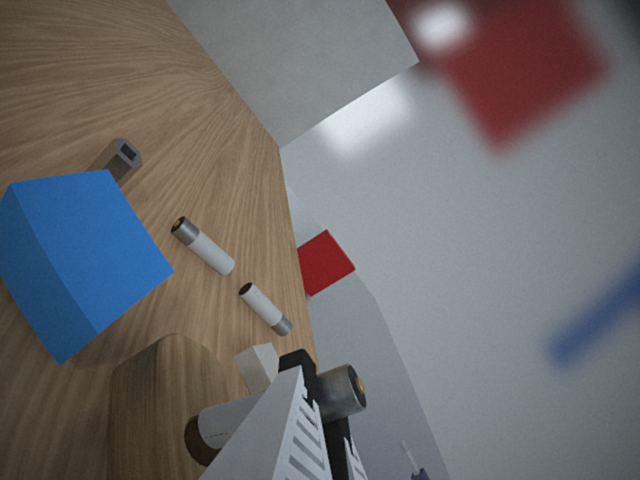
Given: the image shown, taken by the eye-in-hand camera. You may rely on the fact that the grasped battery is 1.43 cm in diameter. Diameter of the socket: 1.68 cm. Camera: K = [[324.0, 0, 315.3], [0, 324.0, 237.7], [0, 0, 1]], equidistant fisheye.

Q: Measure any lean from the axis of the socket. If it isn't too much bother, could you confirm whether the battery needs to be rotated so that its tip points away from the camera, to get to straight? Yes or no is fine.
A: Yes
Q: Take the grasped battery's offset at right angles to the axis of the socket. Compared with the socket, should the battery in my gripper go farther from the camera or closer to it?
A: It should go closer to the camera.
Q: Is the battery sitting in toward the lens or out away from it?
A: out
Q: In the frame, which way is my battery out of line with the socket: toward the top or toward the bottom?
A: top
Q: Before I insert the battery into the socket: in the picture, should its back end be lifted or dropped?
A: Lifted
